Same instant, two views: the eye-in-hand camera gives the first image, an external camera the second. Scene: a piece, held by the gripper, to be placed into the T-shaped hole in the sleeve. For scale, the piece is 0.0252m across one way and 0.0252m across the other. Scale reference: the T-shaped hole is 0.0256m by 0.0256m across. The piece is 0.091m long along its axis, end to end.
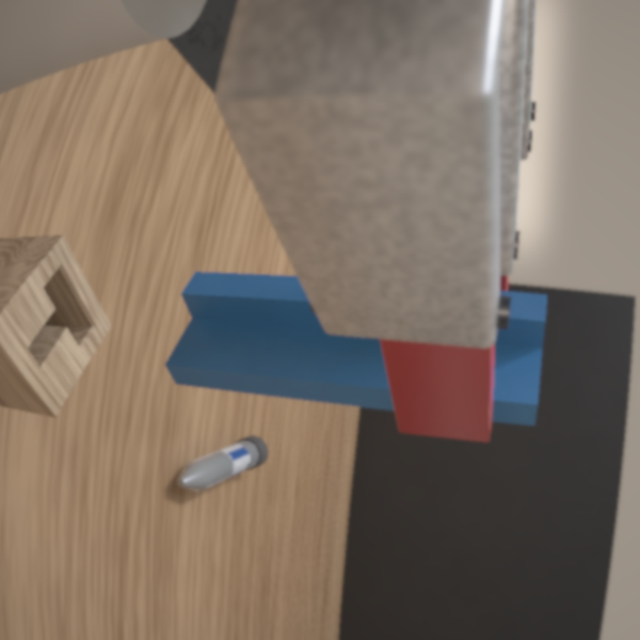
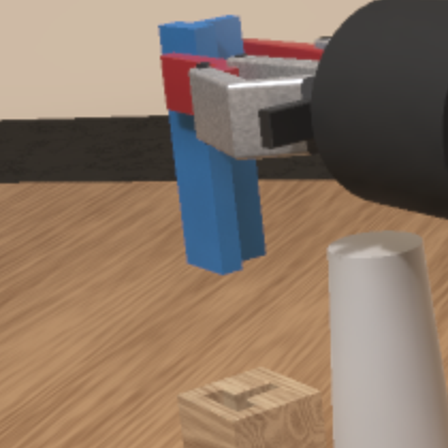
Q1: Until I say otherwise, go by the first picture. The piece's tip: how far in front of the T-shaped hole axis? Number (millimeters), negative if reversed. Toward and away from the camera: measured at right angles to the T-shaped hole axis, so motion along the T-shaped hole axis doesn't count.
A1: 0
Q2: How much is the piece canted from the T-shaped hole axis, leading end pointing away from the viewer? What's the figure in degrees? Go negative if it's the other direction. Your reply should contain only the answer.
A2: 0.0
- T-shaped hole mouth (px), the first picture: (57, 327)
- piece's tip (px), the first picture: (190, 338)
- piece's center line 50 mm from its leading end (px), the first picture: (367, 355)
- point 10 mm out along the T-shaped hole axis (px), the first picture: (78, 328)
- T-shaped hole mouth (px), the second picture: (248, 392)
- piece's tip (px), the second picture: (232, 261)
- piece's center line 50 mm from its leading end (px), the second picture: (217, 131)
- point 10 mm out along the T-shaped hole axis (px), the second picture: (245, 367)
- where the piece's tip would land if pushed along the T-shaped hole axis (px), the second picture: (248, 392)
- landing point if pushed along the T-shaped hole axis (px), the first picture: (57, 327)
